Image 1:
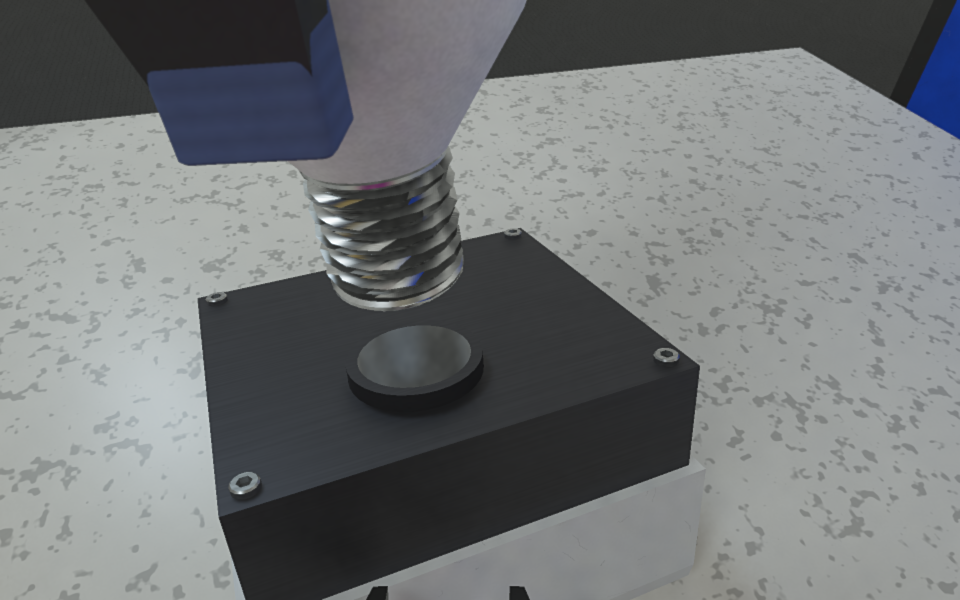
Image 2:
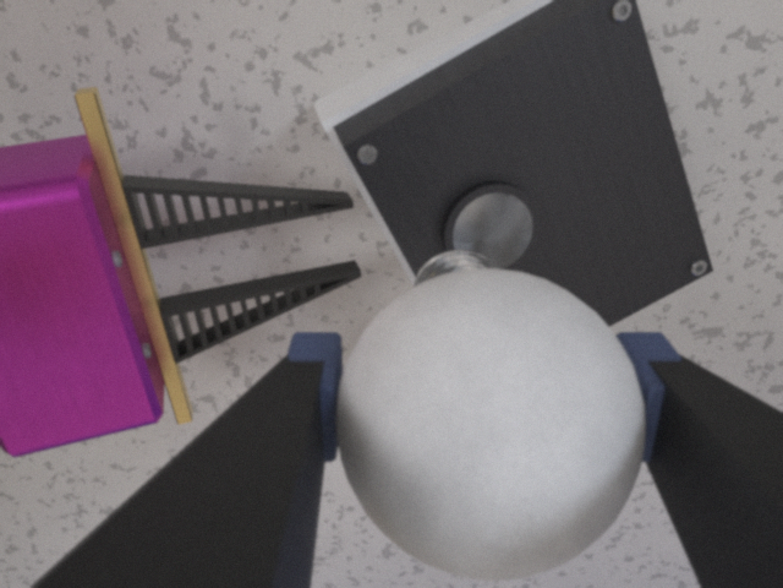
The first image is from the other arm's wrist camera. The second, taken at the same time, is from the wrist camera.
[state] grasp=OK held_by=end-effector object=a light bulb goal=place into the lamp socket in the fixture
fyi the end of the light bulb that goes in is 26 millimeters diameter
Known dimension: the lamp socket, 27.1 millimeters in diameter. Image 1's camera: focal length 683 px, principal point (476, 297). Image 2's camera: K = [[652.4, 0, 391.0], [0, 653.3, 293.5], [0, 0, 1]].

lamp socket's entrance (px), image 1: (414, 354)
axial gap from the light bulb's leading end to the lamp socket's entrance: 32 mm
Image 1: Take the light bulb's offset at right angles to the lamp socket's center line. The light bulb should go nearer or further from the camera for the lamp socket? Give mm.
Further, 21 mm.
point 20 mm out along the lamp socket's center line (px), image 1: (405, 279)
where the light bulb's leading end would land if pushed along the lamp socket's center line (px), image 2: (431, 248)
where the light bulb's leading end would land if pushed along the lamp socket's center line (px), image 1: (415, 407)
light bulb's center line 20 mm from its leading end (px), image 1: (379, 177)
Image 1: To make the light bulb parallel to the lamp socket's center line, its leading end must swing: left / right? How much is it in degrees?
left, 3°
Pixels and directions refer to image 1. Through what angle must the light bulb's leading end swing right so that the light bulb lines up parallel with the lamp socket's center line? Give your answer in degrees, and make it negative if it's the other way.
-3
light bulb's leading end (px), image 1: (398, 271)
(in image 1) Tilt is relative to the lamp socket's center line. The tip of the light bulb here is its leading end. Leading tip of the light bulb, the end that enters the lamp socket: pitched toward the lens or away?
Away
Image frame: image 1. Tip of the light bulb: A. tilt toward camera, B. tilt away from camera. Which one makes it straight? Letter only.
A
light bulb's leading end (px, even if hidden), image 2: (457, 290)
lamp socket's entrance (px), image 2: (493, 233)
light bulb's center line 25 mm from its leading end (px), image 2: (466, 332)
